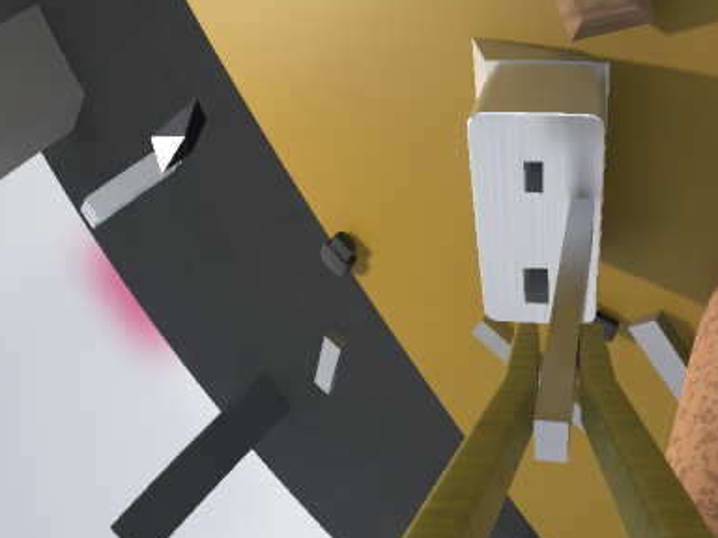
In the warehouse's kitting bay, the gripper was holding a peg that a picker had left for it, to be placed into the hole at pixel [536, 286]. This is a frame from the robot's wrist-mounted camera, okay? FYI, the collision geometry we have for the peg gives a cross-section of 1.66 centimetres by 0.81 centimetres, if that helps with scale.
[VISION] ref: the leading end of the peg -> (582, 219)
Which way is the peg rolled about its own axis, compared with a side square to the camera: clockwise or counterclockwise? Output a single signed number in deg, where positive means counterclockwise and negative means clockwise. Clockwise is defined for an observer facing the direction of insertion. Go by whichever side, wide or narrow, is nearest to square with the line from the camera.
5
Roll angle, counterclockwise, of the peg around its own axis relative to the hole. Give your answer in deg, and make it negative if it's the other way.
0
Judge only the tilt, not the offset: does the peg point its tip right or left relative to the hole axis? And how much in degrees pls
right, 2 deg
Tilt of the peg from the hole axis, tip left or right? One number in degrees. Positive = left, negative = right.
-2
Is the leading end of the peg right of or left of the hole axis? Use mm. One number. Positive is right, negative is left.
14
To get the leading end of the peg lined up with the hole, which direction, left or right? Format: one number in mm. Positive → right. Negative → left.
-14
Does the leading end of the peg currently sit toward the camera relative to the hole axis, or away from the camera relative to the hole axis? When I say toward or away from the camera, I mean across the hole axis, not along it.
toward
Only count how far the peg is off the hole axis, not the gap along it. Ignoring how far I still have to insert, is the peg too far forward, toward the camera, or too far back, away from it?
It's too far forward.
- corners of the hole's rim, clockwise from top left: (523, 268), (548, 269), (548, 304), (525, 303)
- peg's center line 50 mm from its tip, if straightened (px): (575, 321)
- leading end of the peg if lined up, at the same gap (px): (535, 292)
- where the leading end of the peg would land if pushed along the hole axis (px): (582, 214)
